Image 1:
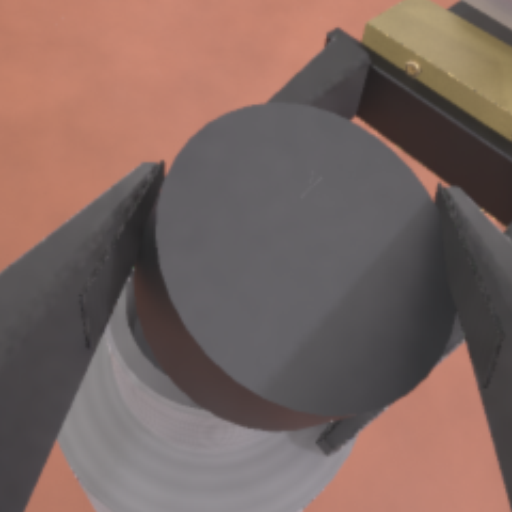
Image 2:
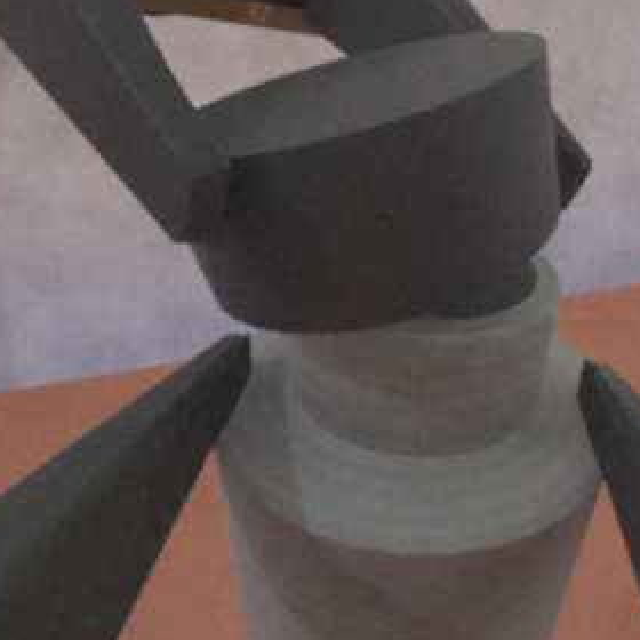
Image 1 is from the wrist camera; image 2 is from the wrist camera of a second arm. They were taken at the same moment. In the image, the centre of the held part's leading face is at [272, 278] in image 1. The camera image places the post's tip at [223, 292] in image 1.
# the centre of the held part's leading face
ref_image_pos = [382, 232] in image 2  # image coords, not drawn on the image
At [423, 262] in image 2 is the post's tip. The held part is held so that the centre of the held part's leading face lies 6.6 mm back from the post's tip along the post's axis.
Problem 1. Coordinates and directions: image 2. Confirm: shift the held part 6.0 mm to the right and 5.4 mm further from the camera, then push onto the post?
No. Tilt the held part's tail end 16° to the right and 3° further from the camera, pivoting on its leading end. Then make that move, and guide it straight on.

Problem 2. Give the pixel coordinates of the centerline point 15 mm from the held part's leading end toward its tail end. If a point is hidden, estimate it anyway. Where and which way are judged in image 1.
[308, 245]

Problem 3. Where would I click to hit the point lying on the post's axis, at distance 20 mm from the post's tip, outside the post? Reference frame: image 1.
[232, 229]

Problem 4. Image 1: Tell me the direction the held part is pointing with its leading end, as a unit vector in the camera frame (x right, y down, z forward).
[-0.36, 0.52, 0.78]

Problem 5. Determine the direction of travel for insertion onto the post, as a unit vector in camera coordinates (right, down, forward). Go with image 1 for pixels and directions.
[-0.14, 0.68, 0.72]

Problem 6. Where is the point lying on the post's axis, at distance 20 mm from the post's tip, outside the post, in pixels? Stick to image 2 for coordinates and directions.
[433, 124]

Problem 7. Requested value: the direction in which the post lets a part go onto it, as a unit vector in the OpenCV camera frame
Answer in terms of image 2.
[-0.06, 0.86, 0.52]

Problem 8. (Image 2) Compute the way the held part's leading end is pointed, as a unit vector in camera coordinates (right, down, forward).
[0.22, 0.81, 0.54]

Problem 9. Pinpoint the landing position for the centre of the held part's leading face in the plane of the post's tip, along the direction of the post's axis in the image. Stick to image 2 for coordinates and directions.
[381, 275]

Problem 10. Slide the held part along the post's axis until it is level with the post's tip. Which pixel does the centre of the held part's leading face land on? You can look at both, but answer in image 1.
[267, 296]
